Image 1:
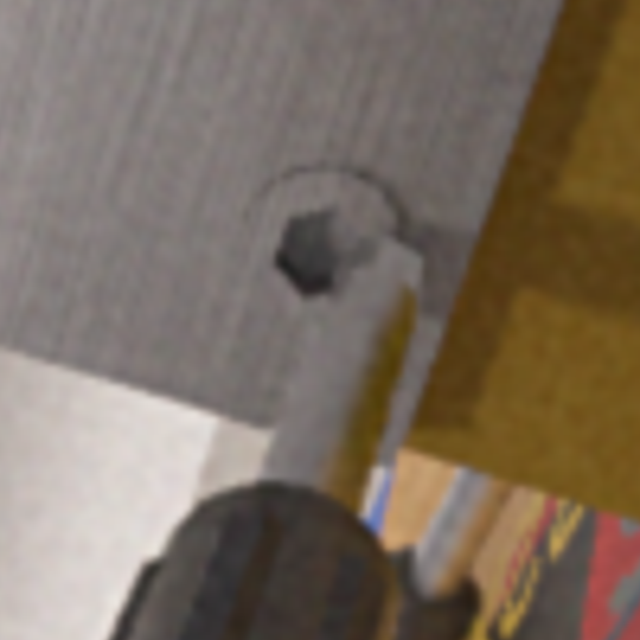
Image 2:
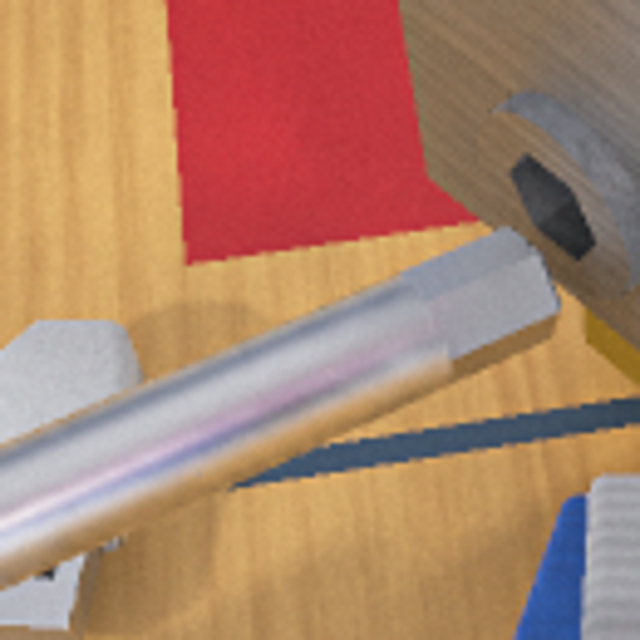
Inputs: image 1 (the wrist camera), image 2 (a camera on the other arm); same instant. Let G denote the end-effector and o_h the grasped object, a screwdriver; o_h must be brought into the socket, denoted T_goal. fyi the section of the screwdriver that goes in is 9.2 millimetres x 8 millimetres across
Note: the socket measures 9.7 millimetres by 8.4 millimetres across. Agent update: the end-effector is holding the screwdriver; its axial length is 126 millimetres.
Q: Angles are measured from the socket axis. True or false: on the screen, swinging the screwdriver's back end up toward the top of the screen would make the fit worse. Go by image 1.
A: False

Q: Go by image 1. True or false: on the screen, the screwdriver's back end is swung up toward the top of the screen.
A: False

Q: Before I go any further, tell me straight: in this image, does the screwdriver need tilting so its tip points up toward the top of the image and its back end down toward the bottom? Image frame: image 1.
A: No

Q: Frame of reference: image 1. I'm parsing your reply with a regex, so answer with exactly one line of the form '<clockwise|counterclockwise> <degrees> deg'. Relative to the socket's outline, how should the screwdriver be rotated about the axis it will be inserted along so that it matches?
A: clockwise 15 deg

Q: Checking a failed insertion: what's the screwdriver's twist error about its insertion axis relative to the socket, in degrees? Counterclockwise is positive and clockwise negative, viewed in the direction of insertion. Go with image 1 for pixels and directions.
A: 15°

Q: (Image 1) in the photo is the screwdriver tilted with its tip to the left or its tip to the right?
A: right

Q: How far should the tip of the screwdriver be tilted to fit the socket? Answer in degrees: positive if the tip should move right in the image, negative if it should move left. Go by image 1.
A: -8°

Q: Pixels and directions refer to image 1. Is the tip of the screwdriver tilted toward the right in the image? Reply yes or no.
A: yes

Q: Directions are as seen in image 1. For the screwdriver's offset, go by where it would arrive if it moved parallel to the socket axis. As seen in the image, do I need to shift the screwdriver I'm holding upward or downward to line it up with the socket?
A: upward

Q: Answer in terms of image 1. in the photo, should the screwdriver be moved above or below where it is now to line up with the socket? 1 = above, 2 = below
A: 1

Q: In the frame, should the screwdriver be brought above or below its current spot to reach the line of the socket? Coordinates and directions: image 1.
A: Above

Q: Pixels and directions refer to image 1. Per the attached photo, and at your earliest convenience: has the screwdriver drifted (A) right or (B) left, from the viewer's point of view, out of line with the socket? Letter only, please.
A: A

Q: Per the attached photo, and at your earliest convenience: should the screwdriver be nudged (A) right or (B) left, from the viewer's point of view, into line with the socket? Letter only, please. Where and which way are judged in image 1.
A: B
